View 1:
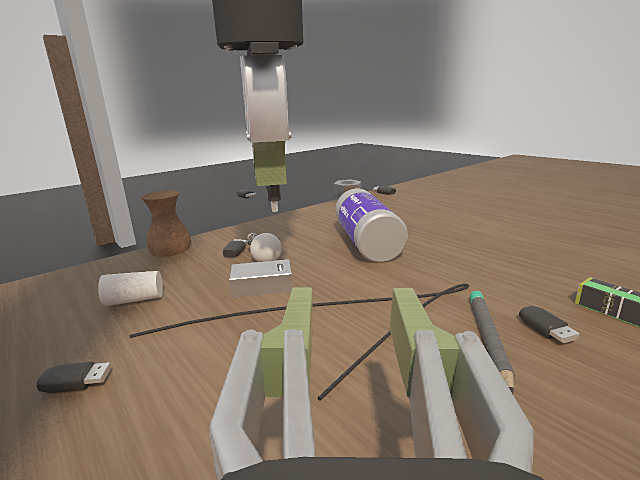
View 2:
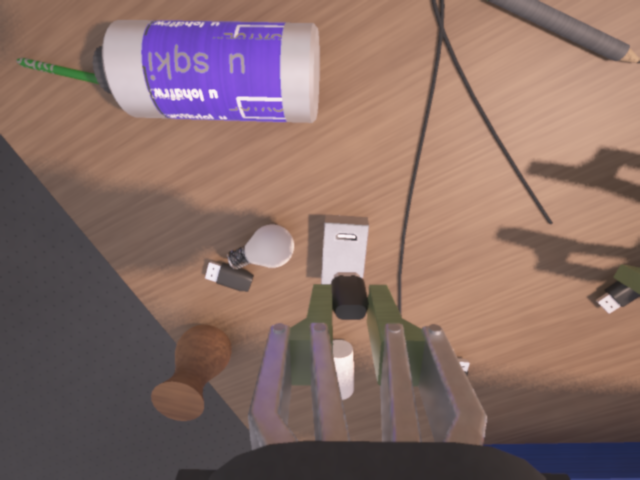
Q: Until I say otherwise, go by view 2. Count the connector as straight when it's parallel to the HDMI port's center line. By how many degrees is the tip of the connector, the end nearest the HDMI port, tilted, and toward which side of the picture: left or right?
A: 3° to the left
